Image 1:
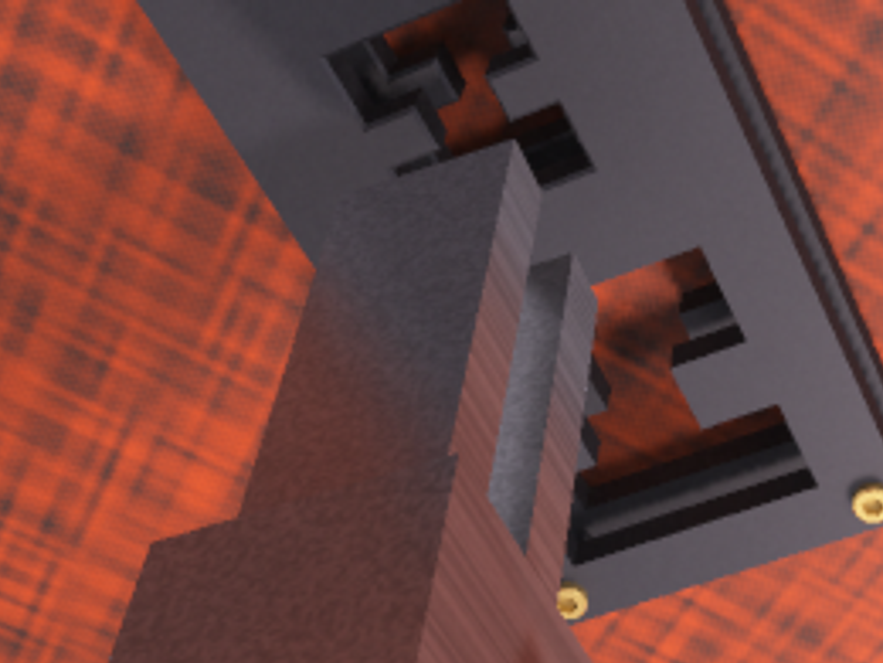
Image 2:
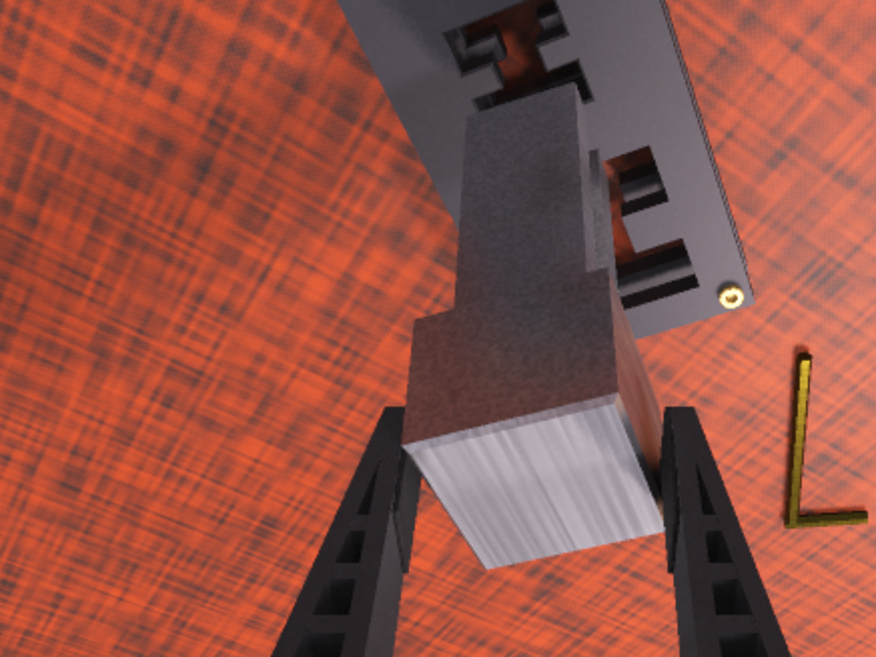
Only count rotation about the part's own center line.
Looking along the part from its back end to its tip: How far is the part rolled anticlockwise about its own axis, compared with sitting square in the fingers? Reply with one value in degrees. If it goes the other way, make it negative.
18

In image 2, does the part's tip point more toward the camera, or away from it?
away

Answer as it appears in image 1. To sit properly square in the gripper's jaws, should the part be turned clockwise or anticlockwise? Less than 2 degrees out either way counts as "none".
clockwise

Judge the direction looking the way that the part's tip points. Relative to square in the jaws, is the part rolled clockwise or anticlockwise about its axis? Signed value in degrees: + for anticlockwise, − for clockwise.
18
